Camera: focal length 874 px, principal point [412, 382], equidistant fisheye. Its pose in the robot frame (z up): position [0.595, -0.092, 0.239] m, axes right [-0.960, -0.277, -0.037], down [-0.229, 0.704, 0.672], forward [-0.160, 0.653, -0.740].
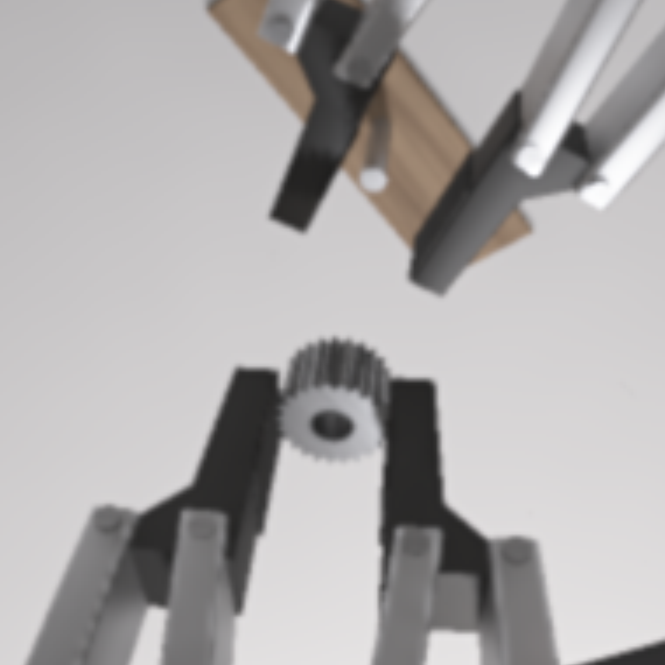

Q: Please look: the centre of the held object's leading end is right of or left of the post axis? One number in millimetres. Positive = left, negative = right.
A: +1
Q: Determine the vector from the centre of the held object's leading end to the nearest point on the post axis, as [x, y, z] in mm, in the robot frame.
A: [-0.7, -1.4, 0.0]
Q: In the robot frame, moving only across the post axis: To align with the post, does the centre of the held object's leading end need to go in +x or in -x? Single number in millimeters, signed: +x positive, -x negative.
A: -1
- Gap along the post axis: 77 mm
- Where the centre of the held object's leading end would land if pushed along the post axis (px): [369, 184]
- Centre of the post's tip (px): [373, 180]
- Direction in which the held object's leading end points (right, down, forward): [0.04, -0.67, 0.74]
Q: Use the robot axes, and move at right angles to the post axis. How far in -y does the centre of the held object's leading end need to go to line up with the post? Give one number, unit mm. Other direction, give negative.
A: +1
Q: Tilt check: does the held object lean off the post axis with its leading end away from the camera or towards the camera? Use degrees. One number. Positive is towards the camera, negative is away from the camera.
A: 0
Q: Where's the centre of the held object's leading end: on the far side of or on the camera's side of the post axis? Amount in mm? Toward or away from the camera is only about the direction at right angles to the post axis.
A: 1 mm to the far side
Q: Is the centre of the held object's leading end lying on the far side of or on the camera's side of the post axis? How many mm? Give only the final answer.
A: 1 mm to the far side
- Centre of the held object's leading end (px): [339, 377]
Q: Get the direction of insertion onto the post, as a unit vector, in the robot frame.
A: [0.00, 0.00, -1.00]
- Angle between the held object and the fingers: 0°
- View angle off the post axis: 29°
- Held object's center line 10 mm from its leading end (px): [334, 412]
